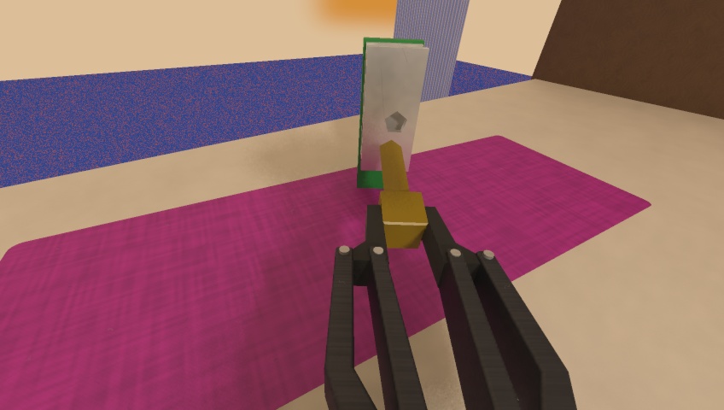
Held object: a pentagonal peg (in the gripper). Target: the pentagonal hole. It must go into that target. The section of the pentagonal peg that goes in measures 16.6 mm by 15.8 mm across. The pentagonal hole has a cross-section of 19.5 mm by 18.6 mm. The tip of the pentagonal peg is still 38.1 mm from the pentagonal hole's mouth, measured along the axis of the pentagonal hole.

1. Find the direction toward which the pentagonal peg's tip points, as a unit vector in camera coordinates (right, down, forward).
[0.01, -0.73, 0.68]
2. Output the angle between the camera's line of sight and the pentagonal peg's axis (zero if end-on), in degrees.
37.1
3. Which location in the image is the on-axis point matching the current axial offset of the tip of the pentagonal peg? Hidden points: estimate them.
(401, 141)
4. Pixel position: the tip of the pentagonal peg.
(389, 149)
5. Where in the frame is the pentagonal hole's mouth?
(395, 122)
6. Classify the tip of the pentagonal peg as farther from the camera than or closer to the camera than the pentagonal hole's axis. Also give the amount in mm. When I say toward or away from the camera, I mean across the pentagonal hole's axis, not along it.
3 mm farther
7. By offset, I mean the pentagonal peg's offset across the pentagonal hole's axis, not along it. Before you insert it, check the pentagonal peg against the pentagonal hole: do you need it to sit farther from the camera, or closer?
Closer
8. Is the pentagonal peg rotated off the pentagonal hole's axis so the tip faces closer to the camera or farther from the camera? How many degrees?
10.1° closer
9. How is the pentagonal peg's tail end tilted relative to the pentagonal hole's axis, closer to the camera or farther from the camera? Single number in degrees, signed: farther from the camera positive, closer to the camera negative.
10.1
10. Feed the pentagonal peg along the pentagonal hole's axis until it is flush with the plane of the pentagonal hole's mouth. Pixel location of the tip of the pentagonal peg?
(385, 130)
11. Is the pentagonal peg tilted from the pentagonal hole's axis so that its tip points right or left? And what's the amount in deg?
4.0° right
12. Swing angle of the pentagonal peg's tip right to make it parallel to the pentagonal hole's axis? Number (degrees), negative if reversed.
-4.0
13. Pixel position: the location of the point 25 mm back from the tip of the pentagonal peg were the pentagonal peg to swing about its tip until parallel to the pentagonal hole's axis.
(393, 165)
